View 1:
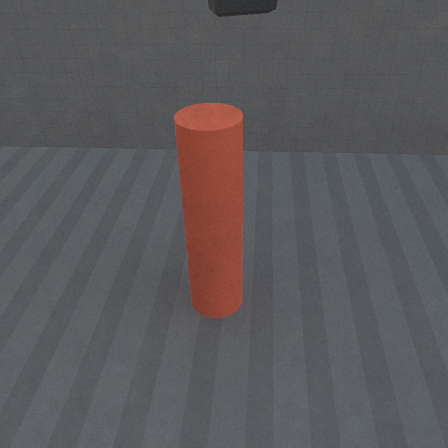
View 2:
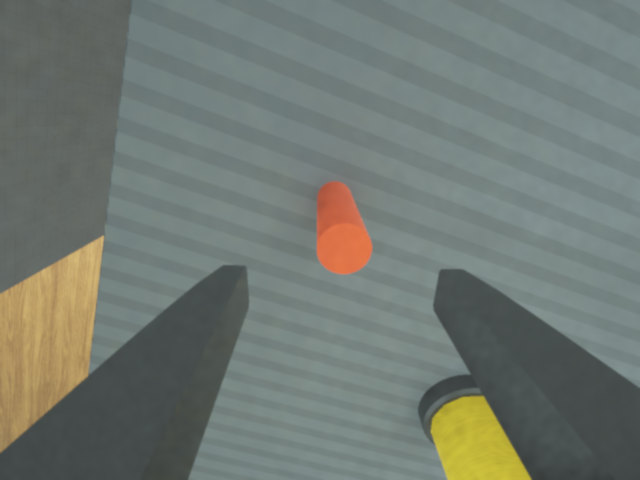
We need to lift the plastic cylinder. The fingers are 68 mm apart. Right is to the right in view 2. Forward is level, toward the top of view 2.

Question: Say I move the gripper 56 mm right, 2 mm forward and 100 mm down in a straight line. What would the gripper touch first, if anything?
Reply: The plastic cylinder
